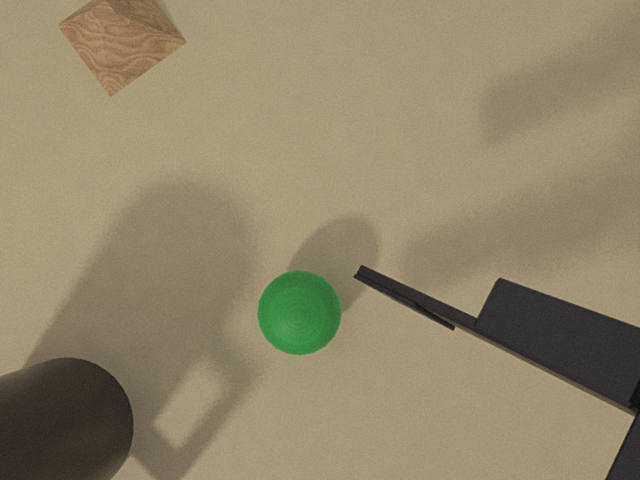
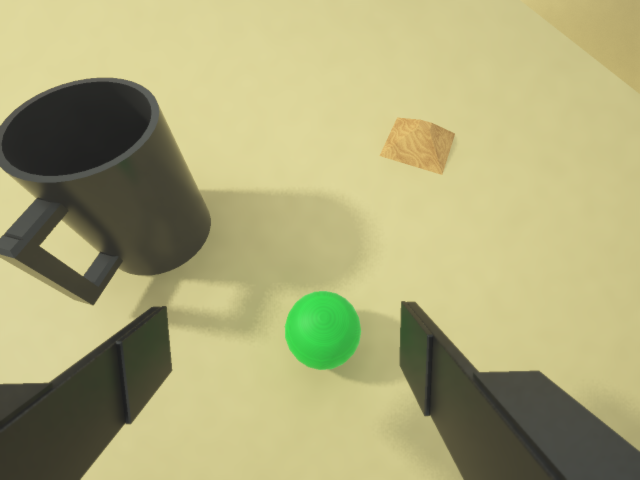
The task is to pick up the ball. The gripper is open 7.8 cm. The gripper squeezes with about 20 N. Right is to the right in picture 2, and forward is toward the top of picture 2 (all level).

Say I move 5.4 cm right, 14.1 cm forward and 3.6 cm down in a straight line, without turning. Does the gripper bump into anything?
No.
